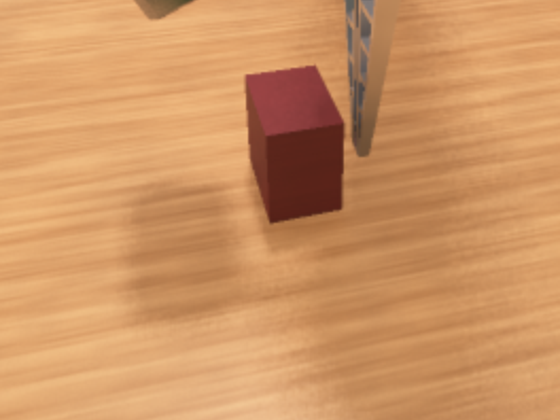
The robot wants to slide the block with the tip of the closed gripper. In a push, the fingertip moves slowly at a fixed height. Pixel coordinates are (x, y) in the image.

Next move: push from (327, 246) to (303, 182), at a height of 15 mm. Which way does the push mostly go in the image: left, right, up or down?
up

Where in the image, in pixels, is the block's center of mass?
(293, 142)

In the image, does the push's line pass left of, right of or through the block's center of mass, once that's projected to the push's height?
Through it

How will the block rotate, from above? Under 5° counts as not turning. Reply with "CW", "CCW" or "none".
none
